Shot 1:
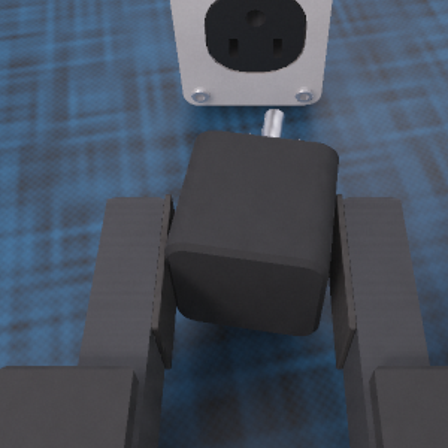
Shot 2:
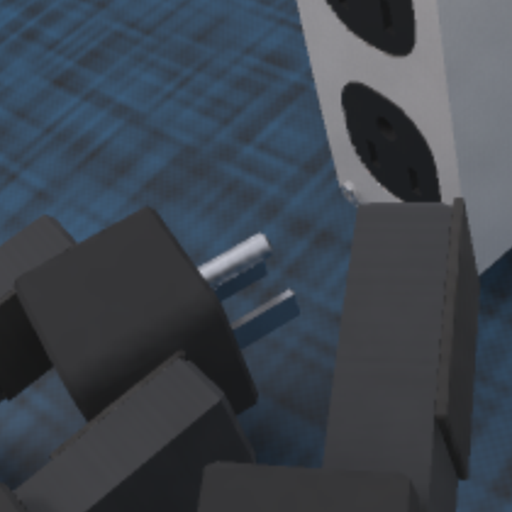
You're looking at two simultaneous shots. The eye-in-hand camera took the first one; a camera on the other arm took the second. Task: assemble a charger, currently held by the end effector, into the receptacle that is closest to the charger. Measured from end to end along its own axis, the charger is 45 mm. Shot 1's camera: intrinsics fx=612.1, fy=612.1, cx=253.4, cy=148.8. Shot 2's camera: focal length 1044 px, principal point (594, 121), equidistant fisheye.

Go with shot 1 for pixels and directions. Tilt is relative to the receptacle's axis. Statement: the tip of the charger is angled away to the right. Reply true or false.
true
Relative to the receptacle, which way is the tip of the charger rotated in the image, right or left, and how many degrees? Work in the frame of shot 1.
Right, 8.8 degrees
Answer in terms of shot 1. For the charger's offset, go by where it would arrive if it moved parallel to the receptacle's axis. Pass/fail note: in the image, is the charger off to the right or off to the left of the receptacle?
Off to the right
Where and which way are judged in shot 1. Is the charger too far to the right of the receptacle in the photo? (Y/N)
Y
